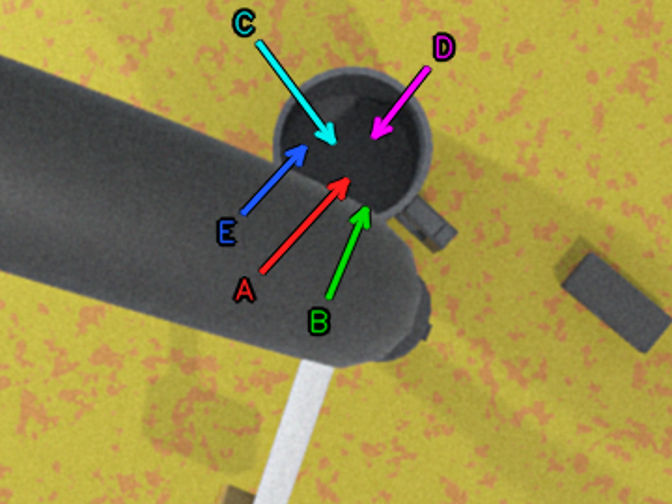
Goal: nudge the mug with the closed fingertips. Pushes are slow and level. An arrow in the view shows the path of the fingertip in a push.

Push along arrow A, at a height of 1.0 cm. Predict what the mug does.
It slides along with almost no turn.
